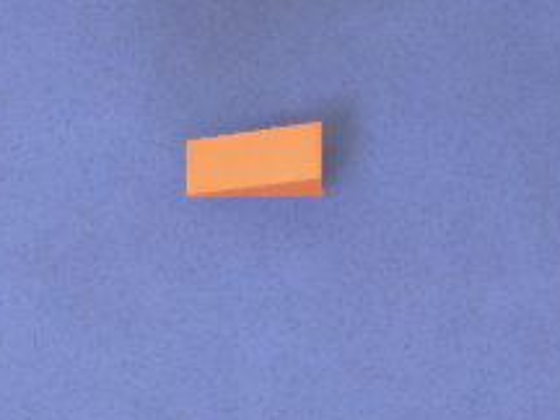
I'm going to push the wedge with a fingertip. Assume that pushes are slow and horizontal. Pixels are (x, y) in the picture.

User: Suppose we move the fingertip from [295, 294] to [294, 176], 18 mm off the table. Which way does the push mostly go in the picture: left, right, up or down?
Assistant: up

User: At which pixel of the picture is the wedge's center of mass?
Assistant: [271, 162]

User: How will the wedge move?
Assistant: It slides, and turns counterclockwise by about 20° (seen from above).
